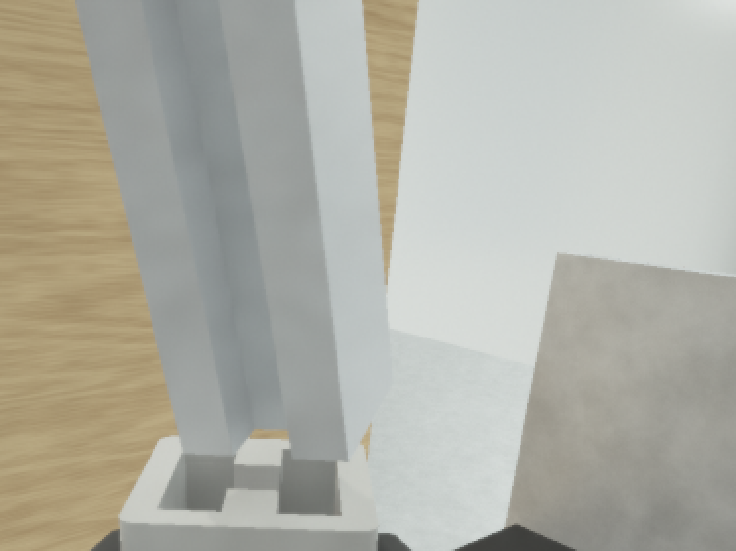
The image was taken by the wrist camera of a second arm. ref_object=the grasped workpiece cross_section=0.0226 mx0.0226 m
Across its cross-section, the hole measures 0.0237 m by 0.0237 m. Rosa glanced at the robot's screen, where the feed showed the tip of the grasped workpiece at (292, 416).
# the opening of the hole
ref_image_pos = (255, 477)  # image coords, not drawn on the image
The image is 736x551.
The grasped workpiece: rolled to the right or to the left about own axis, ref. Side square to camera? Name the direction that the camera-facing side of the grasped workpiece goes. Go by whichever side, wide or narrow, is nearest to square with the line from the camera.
Left
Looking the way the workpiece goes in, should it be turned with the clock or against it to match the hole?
Against it
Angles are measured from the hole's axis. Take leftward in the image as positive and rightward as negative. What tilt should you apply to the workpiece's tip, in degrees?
10°
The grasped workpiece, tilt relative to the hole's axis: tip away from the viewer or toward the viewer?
Away
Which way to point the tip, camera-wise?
Toward the camera.
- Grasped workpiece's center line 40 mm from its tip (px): (242, 94)
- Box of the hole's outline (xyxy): [157, 446, 341, 514]
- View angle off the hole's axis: 68 degrees
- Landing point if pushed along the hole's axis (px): (290, 478)
